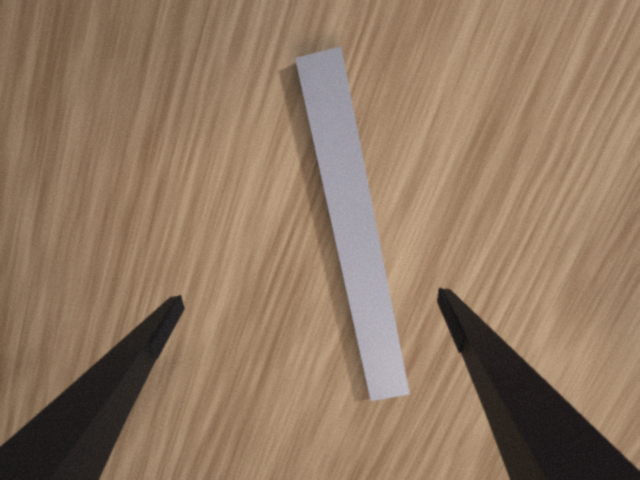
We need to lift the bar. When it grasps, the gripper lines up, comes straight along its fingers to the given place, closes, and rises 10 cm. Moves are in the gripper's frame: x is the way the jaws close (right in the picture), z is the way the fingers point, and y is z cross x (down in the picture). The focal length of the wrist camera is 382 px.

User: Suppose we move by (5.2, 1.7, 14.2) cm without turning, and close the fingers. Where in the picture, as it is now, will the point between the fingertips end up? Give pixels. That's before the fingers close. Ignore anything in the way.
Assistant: (387, 203)

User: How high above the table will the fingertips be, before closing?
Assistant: 1.0 cm

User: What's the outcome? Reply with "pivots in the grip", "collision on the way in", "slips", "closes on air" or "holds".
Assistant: holds

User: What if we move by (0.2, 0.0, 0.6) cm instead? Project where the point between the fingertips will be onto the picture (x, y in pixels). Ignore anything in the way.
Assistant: (314, 289)

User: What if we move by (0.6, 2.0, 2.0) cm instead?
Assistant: (326, 308)

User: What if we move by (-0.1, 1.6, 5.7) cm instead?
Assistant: (312, 260)

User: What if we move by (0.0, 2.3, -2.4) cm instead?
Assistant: (309, 387)

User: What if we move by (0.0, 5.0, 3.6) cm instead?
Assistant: (317, 333)

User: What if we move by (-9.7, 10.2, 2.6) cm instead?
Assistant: (157, 417)

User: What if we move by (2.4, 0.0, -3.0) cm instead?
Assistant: (376, 350)

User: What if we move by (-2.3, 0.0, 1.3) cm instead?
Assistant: (258, 281)
